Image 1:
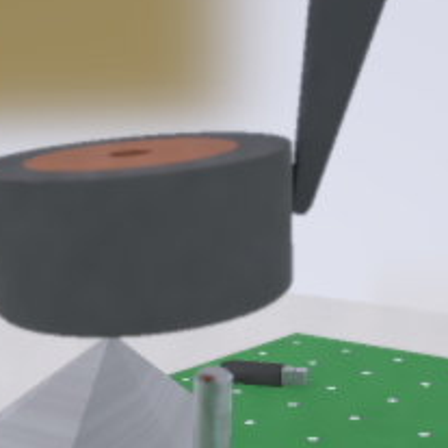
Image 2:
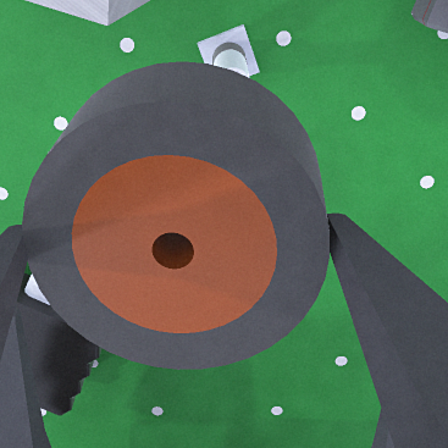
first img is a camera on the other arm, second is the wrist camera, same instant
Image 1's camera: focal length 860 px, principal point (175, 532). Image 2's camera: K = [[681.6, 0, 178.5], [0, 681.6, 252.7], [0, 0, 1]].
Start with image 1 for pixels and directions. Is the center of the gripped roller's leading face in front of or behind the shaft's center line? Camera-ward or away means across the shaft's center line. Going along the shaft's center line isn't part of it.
Behind

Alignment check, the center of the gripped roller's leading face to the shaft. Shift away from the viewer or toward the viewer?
Toward

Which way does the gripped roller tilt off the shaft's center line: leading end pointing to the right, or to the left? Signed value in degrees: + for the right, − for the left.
+5.0

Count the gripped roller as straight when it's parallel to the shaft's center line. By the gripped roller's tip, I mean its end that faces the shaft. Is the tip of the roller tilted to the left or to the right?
The tip is tilted to the right.

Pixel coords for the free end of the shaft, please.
(213, 370)

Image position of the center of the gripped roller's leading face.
(143, 292)

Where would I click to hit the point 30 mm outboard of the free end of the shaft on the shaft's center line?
(220, 176)

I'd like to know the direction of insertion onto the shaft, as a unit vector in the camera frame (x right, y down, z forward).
[-0.01, 0.86, 0.51]

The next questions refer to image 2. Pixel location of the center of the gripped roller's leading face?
(186, 192)

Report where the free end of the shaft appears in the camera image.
(245, 180)

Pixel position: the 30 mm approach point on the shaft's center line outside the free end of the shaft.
(256, 260)

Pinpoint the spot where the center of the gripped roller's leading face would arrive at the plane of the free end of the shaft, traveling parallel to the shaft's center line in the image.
(187, 165)

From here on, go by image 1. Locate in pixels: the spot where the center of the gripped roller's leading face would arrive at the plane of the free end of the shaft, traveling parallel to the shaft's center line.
(144, 363)

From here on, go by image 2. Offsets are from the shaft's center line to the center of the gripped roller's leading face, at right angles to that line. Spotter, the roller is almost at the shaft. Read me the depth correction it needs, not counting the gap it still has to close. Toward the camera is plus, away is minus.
-4 mm

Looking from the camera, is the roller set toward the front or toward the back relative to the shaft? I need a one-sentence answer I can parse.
It is set toward the front.
